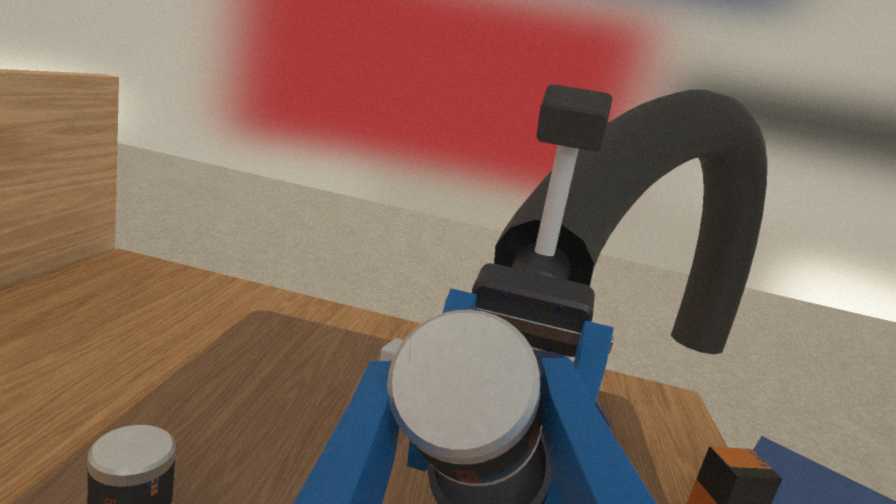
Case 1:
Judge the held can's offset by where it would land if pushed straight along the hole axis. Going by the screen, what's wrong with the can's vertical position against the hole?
It's high
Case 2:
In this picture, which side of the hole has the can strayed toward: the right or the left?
It has strayed toward the left.
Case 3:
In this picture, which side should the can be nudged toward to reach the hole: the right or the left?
It should be nudged toward the right.
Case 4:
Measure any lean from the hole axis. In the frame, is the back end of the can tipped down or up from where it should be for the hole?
up
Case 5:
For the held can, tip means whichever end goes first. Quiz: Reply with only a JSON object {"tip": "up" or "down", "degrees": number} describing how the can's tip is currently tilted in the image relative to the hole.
{"tip": "down", "degrees": 2}
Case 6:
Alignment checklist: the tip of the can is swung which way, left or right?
right
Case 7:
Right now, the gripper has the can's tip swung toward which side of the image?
Right
